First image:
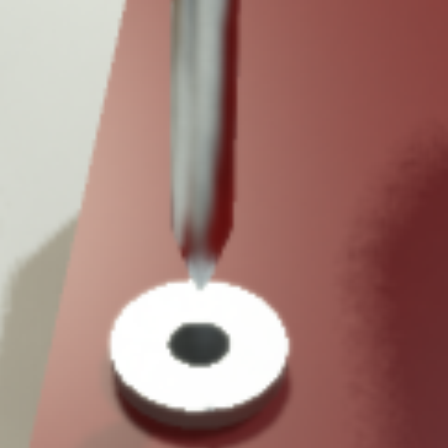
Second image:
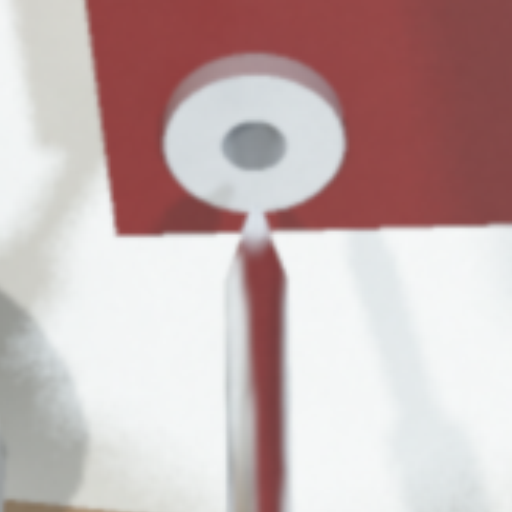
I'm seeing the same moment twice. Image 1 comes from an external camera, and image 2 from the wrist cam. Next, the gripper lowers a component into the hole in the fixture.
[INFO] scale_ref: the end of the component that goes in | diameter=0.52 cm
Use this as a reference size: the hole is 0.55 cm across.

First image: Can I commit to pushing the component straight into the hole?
Yes. It's lined up and straight, so push it straight in.
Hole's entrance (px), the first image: (199, 343)
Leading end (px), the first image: (200, 289)
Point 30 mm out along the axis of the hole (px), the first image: (203, 81)
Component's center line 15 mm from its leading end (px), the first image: (202, 158)
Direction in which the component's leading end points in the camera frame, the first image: [-0.01, 0.72, 0.69]
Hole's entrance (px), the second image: (254, 146)
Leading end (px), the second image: (255, 209)
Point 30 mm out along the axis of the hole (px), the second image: (258, 439)
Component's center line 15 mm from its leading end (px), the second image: (257, 355)
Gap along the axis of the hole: 6.8 mm
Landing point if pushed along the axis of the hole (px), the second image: (254, 146)
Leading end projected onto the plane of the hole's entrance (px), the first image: (199, 344)
